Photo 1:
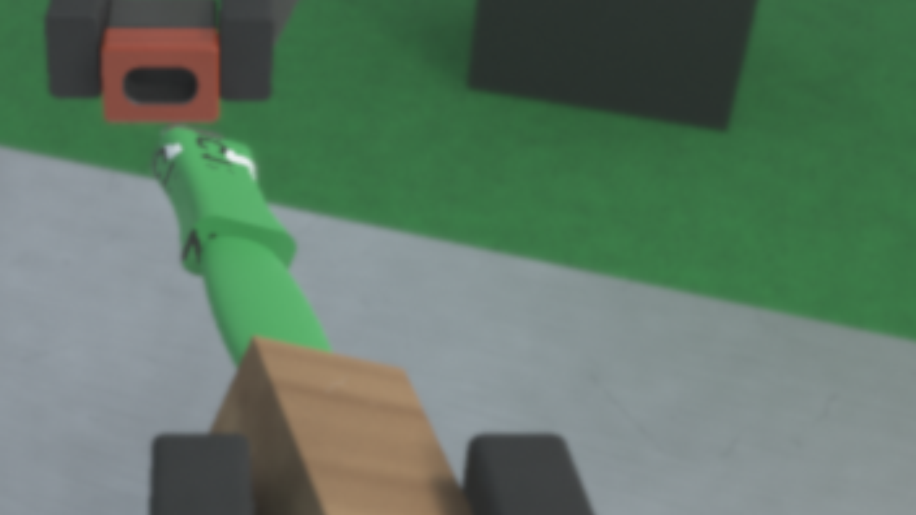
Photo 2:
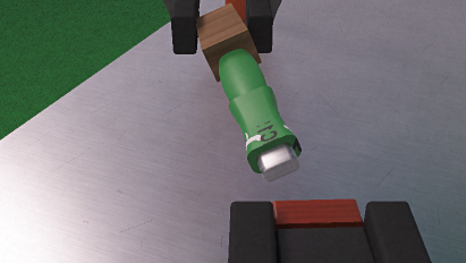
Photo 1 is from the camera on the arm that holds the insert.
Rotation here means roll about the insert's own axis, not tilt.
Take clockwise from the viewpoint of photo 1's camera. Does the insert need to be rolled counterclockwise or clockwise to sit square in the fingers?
counterclockwise
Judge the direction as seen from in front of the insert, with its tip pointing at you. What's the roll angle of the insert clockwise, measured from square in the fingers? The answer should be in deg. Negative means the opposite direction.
-21
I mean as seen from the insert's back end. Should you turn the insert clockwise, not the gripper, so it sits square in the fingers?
no
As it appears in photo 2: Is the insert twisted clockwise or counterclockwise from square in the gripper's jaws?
counterclockwise
